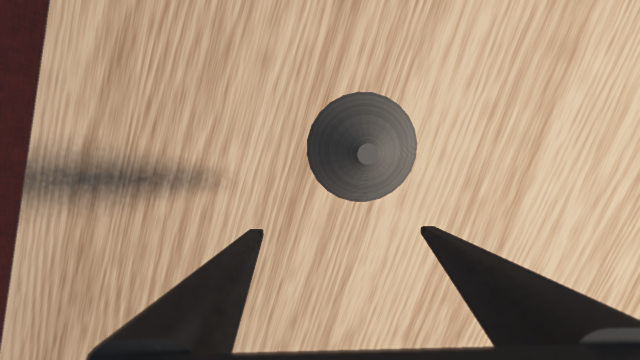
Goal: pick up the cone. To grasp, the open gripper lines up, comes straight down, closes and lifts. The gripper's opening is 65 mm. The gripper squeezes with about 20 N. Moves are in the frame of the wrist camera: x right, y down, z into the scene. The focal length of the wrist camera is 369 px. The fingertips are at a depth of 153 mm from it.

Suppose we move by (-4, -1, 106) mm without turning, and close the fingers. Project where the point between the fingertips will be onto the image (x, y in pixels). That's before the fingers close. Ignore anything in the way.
(328, 209)

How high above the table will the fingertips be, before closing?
4 mm

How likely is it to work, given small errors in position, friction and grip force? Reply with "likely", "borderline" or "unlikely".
unlikely
